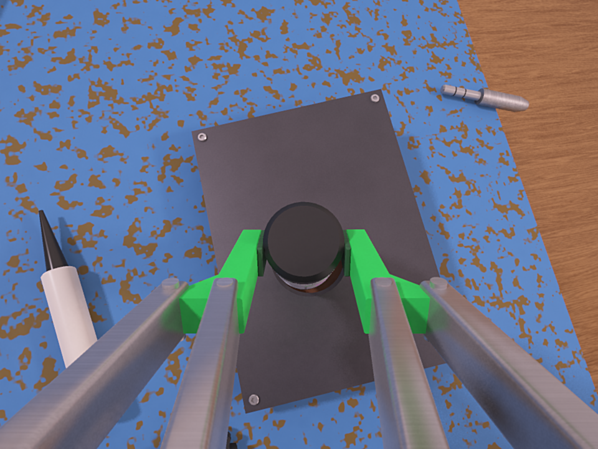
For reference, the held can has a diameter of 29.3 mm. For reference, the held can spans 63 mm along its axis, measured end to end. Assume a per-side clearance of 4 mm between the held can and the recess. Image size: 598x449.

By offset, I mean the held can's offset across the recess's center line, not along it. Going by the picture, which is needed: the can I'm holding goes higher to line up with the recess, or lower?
higher
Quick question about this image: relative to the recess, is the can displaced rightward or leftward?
It's displaced leftward.
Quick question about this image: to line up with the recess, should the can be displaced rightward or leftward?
It should be displaced rightward.
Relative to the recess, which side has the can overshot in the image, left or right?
Left
